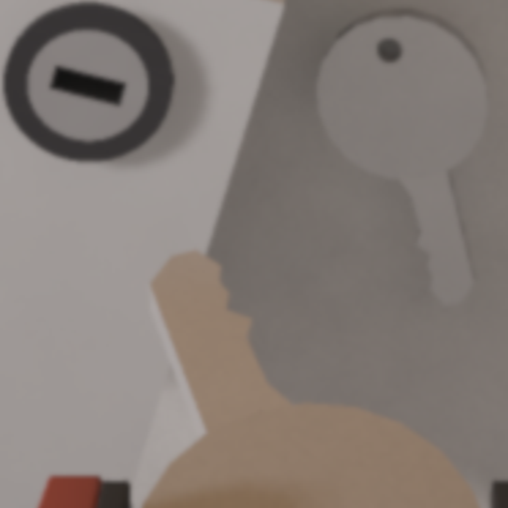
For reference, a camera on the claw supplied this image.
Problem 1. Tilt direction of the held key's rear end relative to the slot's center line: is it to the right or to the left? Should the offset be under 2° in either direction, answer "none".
Right

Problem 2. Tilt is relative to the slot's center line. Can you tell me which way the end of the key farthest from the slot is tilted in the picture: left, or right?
Right

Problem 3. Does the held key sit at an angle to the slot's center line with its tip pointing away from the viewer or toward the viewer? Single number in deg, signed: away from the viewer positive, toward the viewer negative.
-2

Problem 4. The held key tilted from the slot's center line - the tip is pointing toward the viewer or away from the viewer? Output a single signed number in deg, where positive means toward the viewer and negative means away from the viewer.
+2

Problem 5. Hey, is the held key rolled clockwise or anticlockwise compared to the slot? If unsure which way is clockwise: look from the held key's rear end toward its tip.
Anticlockwise

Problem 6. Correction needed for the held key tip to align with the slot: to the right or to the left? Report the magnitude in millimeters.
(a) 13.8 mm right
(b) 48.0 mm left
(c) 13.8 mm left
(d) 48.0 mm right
c

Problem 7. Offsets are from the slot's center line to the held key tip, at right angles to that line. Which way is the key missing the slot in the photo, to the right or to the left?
It's missing it to the right.
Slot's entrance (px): (88, 85)
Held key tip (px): (184, 264)
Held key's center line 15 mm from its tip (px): (231, 376)
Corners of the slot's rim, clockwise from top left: (55, 64), (127, 82), (120, 106), (48, 88)
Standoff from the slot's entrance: 34.4 mm
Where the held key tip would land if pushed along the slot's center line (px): (203, 94)
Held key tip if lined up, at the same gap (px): (38, 254)
